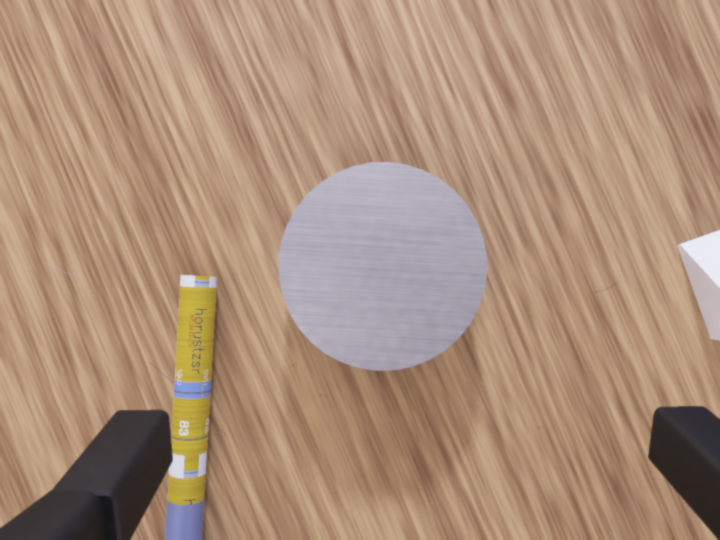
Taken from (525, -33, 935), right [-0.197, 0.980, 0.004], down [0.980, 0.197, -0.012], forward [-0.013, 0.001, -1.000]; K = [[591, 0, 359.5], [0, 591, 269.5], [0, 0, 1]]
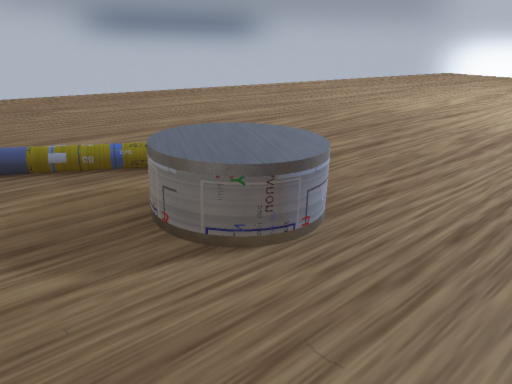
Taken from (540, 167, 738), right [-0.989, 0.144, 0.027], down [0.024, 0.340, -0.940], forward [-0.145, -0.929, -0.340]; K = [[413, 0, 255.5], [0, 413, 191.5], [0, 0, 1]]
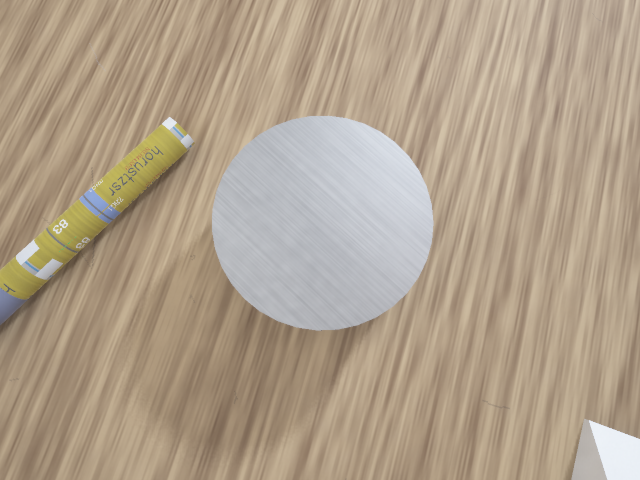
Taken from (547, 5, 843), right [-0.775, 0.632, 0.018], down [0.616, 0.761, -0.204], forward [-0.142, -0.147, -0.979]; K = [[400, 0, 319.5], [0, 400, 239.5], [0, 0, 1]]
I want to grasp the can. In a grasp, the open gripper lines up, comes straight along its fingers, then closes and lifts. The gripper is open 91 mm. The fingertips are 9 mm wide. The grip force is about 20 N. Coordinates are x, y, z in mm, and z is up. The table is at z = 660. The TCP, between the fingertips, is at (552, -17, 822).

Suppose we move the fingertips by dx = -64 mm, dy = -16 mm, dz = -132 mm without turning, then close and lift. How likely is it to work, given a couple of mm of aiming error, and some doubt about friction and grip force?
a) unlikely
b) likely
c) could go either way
c

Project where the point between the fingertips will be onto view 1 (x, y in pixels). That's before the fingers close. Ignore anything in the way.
(373, 191)

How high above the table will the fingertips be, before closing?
31 mm

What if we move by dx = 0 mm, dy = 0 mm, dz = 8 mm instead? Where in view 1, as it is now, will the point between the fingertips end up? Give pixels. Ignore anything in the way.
(415, 447)

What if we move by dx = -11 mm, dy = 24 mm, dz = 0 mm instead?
(546, 403)

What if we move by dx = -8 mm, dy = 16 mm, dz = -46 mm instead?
(459, 373)
